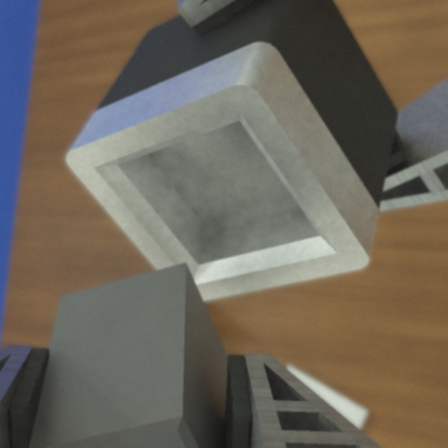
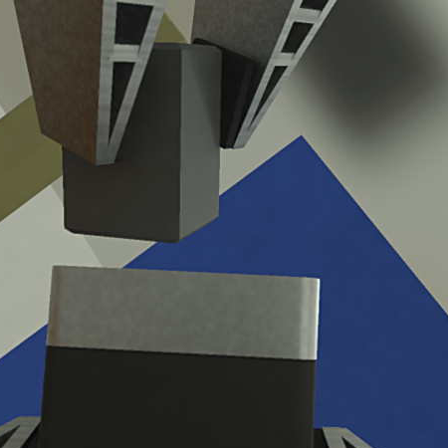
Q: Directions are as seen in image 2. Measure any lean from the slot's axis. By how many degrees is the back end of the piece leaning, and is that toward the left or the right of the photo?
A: 3°, toward the left.
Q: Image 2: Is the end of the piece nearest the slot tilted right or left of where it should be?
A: right
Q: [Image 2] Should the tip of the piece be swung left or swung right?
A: It should be swung left.
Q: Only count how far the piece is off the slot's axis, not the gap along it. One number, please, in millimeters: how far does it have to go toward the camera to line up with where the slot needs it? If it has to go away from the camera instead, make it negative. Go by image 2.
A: +17 mm
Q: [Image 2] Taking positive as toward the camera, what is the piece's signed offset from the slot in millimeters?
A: -17 mm
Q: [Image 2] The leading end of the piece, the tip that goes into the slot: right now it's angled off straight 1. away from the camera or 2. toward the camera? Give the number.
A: 1
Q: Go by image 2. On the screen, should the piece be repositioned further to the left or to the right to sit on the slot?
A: It should be repositioned further to the right.
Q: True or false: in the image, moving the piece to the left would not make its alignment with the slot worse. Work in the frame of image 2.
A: False
